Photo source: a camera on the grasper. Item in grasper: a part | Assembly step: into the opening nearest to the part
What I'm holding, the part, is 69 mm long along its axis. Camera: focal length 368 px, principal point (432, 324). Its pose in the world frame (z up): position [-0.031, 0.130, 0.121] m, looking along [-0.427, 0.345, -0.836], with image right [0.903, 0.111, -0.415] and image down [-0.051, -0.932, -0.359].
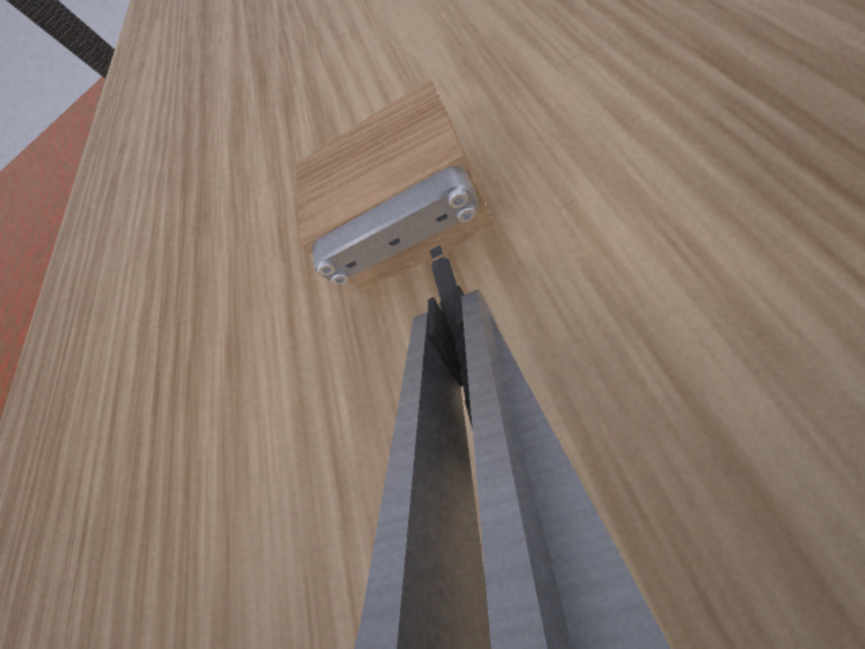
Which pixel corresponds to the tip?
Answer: (436, 249)
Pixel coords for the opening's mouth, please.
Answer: (442, 218)
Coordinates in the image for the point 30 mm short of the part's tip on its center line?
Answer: (458, 325)
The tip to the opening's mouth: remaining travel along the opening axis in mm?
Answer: 11.7 mm
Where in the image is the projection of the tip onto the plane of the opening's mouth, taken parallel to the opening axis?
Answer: (428, 223)
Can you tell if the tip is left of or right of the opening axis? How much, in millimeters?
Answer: Left, 4.9 mm
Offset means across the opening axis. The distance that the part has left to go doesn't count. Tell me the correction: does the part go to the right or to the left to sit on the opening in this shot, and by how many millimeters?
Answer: To the right, 4.9 millimeters
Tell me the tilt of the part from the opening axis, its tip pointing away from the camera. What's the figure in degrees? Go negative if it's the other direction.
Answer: 4
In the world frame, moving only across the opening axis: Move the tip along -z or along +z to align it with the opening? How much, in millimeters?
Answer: -z, 0.7 mm
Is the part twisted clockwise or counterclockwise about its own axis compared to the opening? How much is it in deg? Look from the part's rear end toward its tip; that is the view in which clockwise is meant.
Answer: Hard to tell from this view: probably between 25 deg clockwise and 12 deg counterclockwise. A closer look or another angle would help.
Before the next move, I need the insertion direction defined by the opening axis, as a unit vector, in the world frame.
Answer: [-0.36, 0.93, 0.00]
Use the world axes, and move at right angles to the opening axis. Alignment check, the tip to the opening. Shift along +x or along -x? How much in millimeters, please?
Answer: +x, 4.5 mm
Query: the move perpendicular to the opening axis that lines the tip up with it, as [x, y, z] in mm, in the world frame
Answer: [4.5, 1.7, -0.7]
